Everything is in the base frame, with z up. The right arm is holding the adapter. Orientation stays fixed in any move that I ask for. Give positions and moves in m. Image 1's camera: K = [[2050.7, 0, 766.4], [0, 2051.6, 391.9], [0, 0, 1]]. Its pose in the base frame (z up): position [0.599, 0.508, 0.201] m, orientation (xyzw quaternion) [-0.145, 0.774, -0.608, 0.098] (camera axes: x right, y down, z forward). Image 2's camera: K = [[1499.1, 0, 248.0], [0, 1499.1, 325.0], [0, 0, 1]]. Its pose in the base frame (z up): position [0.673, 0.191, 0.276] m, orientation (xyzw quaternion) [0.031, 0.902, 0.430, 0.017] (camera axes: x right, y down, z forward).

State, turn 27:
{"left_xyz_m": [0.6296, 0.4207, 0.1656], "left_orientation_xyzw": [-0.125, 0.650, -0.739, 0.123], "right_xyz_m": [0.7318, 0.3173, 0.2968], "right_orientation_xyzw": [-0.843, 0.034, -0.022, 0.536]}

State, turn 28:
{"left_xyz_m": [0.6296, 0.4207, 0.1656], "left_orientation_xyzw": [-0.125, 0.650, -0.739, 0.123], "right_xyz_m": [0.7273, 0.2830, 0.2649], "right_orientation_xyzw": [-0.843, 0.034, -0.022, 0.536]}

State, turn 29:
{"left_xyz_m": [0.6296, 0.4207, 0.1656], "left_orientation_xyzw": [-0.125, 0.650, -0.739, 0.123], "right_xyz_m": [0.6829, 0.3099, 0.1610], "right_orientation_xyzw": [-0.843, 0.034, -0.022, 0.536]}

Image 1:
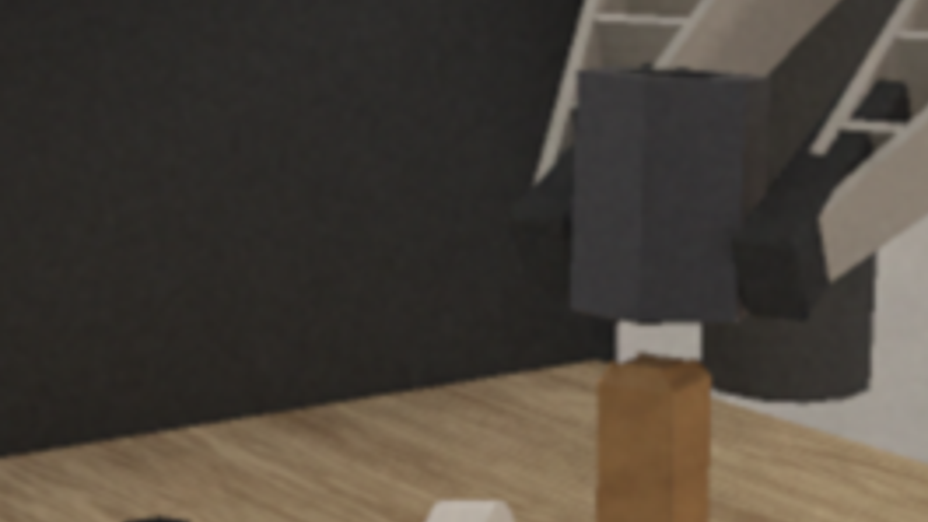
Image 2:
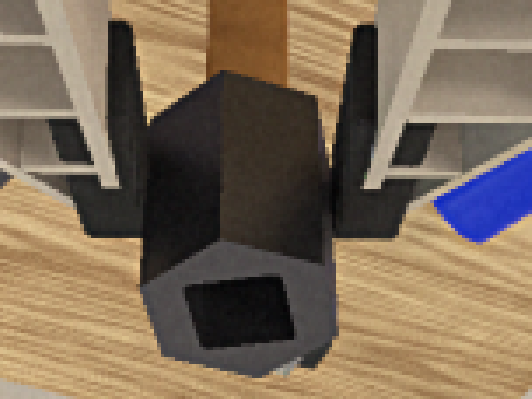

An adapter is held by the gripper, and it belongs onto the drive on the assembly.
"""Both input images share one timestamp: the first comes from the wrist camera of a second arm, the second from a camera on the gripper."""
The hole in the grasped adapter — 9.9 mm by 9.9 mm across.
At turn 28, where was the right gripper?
[0.7273, 0.2830, 0.2649]

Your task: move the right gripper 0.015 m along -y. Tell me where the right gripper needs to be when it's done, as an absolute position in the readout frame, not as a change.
[0.6829, 0.2949, 0.1610]

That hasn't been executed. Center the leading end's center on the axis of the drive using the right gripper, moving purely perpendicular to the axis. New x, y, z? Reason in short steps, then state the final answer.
Now at [0.6829, 0.3099, 0.1610]
Move by [-0.0003, 0.0038, 0.0000]
x: 0.6829 - 0.0003 = 0.6826
y: 0.3099 + 0.0038 = 0.3137
z: 0.1610 + 0.0000 = 0.1610
So: [0.6826, 0.3137, 0.1610]
